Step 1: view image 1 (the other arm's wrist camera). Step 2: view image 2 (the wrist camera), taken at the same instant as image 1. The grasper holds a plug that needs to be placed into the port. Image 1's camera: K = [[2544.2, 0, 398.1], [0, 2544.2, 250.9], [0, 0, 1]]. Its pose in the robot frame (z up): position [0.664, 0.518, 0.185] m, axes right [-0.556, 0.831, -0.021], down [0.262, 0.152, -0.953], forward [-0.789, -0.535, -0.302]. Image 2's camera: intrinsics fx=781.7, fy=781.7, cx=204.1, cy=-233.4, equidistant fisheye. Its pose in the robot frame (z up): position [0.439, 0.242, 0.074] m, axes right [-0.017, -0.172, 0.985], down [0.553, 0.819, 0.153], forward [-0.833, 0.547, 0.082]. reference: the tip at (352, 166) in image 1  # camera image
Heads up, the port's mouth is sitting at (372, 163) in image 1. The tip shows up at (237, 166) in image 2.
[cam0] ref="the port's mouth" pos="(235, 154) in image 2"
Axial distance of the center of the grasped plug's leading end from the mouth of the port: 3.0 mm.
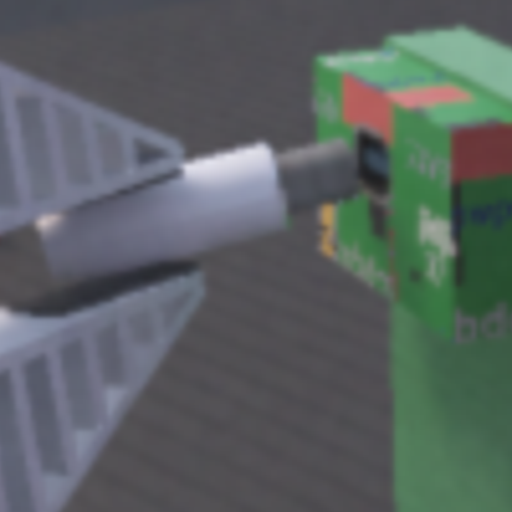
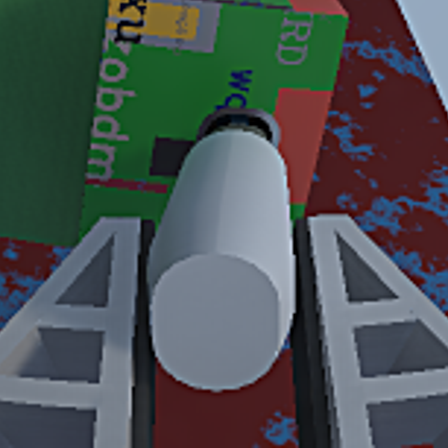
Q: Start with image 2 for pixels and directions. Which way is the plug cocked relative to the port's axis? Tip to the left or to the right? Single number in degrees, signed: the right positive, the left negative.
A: 5

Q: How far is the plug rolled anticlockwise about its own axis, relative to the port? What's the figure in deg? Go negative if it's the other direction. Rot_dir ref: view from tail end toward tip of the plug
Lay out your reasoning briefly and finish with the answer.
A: Across its tip, its midline runs from (206, 166) to (268, 166)
Matched to the port, that would run from (206, 161) to (268, 171)
So it's rolled about 9° anticlockwise
Final answer: 9

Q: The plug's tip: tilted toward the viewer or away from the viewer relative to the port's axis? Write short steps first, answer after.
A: If it were straight, the plug would be seen about 32° from end-on
It's seen about 16° from end-on
Its tail end leans 32 - 16 = 16° toward the viewer, so its tip points away from the viewer
Final answer: Away
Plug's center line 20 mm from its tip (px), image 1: (208, 204)
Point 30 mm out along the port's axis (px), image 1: (162, 193)
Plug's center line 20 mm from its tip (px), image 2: (230, 221)
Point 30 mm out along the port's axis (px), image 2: (272, 307)
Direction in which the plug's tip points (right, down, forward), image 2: [0.08, 0.23, 0.97]
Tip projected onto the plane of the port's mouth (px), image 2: (234, 154)
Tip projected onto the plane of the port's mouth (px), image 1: (372, 164)

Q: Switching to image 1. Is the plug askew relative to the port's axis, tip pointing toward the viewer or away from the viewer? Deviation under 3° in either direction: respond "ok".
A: Toward

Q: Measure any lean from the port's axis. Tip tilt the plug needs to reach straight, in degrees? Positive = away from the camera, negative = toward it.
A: +16°

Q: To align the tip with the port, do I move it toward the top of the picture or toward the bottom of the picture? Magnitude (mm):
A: 0.1 mm up
